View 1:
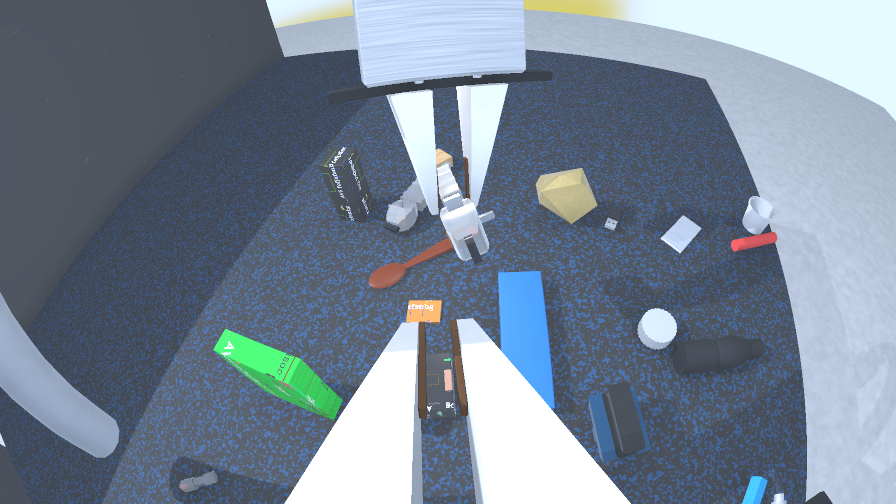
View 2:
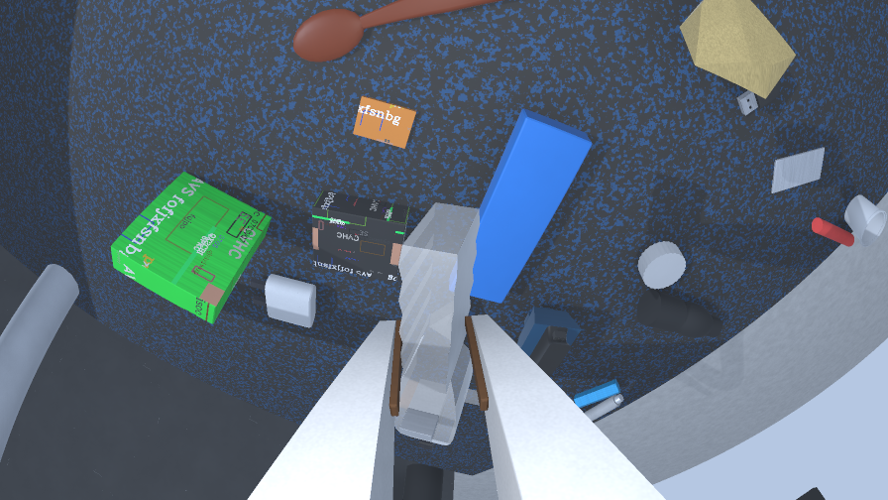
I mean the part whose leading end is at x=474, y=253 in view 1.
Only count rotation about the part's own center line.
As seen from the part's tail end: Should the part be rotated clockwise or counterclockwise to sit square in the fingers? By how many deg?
Counterclockwise, 18°

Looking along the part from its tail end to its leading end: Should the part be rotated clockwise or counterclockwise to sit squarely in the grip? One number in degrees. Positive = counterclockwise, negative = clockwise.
18

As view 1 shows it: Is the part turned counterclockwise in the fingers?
Yes

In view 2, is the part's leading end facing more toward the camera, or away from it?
Away

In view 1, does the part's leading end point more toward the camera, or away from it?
Toward

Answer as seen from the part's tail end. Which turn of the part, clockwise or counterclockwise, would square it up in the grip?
Counterclockwise
